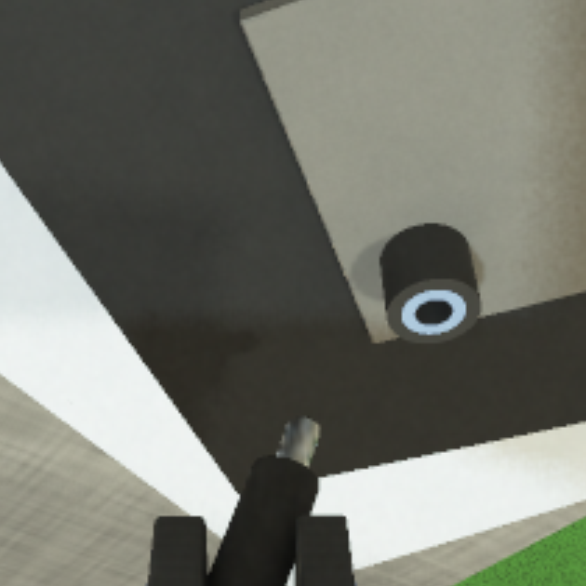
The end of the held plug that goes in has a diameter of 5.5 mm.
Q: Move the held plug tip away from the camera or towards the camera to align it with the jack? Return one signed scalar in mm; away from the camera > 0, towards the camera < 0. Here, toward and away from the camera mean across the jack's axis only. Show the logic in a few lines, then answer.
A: Leading end at (305, 423), jack at (433, 312)
Gap along the axis ≈ 7.9 mm
Pushed straight in, it lands at (303, 385)
Its miss has a component of 58.5 px away from the camera
Scale that way ≈ 4.12 px/mm
Offset = 58.5 / 4.12 = 14.2 mm
Final answer: -14.2
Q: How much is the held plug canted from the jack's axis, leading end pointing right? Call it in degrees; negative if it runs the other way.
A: 19
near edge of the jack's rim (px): (433, 299)
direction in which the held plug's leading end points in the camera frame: [0.32, -0.76, 0.57]
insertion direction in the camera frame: [-0.01, -0.80, 0.61]
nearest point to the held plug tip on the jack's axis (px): (440, 351)
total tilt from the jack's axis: 19°
